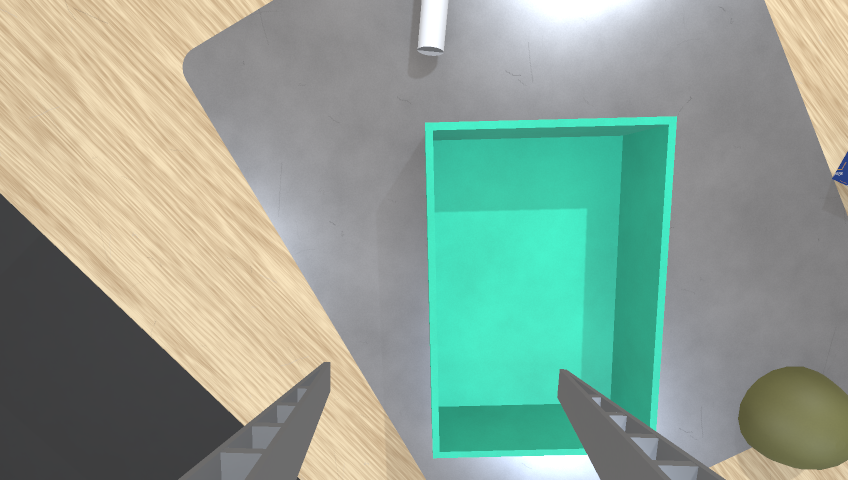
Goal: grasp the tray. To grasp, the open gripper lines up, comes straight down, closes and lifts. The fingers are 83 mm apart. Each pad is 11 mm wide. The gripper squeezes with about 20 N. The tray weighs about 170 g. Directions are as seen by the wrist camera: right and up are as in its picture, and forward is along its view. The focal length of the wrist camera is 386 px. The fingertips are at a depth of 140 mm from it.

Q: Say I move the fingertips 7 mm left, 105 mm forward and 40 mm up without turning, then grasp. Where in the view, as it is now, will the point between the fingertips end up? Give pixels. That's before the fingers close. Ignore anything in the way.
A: [424, 257]

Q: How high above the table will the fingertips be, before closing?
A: 15 mm

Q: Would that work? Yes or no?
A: Yes
